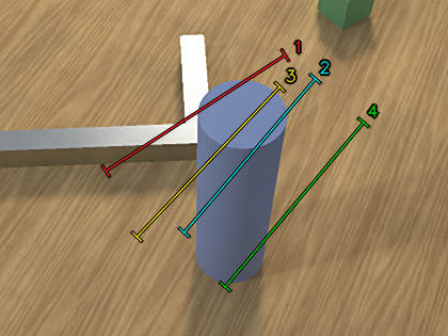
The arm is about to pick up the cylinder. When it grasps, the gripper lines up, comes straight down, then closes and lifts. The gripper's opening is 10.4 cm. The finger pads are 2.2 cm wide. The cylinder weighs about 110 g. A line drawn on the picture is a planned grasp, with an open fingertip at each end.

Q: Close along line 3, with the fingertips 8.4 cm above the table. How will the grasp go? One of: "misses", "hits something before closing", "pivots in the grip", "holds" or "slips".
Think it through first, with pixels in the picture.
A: Open fingertips: [136, 236] and [279, 87]
Way in: clear.
The fingers overlap it by 3.0 cm from their tips.
Width at the pads: 3.7 cm
Once gripped, the pads press on it head-on.
Weight: about 110 g
Center of mass: [235, 193], 1.0 cm horizontally from the middle of where it's gripped
The pads can hold that.
Answer: holds
